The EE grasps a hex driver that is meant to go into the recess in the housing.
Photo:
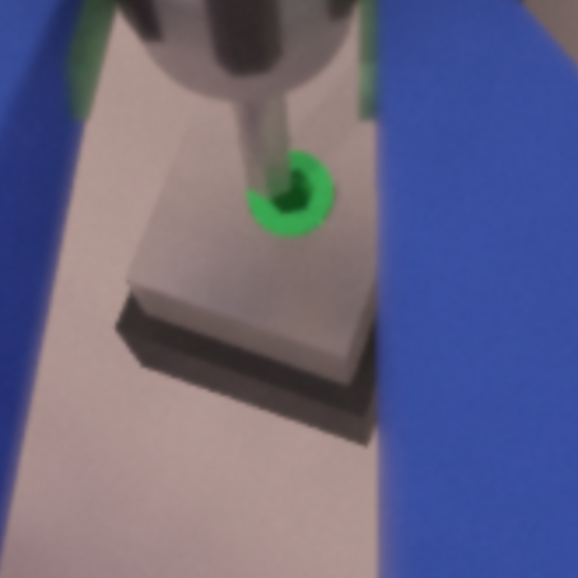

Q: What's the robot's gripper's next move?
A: Swing the hex driver's back end 2 deg towards the camera, pivoting on its tip. Roll it 19 deg clockwise, as seen from its back end. Shift the hex driver 1.6 mm right and 1.0 mm towards the camera. Then push it straight in.

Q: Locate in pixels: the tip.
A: [269, 178]

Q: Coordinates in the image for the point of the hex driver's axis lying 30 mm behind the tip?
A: [252, 56]

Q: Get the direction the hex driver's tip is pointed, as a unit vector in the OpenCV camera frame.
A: [-0.02, 0.41, 0.91]

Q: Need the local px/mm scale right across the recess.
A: 10.8

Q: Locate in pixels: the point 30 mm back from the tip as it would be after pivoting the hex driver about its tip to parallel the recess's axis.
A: [245, 73]

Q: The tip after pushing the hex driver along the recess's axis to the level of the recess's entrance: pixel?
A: [271, 184]
